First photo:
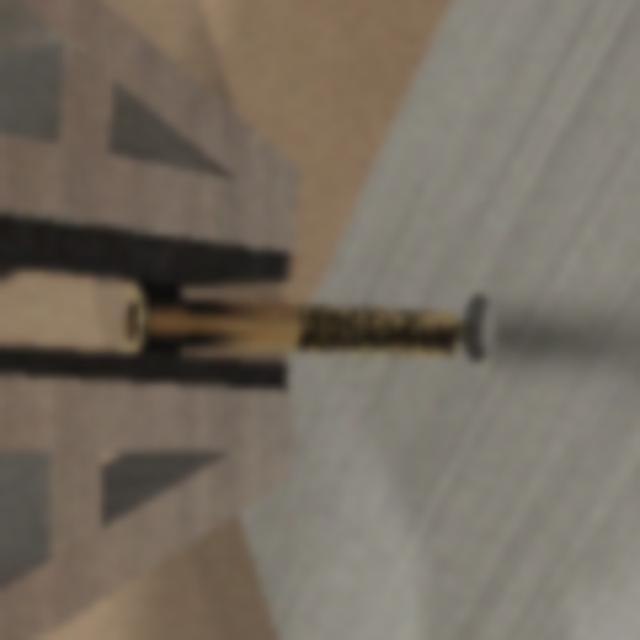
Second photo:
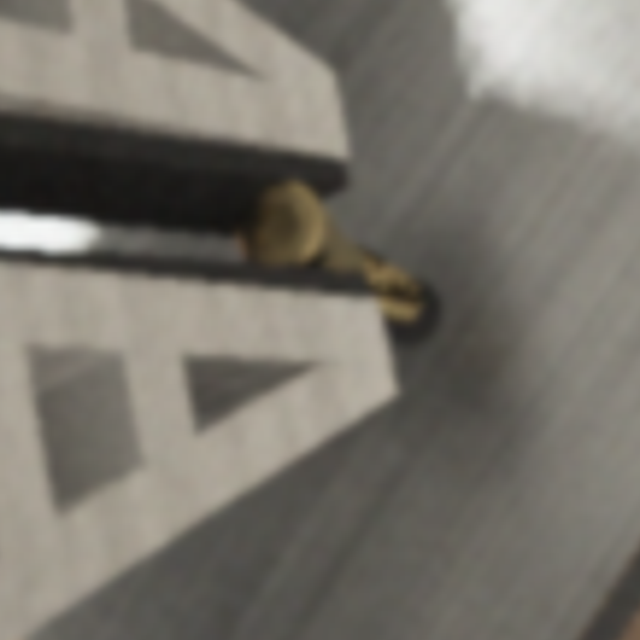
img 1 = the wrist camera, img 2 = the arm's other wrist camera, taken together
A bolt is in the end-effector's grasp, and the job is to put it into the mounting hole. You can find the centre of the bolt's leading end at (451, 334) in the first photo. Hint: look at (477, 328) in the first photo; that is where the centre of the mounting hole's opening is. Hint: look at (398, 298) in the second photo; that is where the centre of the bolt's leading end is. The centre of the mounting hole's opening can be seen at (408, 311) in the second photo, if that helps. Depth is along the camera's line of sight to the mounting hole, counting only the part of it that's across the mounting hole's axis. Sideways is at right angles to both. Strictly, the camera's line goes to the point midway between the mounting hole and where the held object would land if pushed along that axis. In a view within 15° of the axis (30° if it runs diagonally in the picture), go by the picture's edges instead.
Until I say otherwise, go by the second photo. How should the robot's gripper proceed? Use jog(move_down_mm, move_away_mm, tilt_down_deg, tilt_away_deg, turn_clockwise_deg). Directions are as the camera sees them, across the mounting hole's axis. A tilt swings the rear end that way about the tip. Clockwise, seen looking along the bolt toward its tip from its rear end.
jog(0.4, -0.3, 0, 0, 0)
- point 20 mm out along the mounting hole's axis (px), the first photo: (178, 315)
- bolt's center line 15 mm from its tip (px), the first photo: (227, 325)
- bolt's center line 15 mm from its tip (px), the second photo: (316, 249)
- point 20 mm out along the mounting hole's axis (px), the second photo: (296, 245)
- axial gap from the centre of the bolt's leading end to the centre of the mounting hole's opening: 0.2 cm
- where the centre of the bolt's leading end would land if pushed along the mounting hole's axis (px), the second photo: (407, 303)
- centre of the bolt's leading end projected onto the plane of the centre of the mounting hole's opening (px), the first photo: (477, 335)
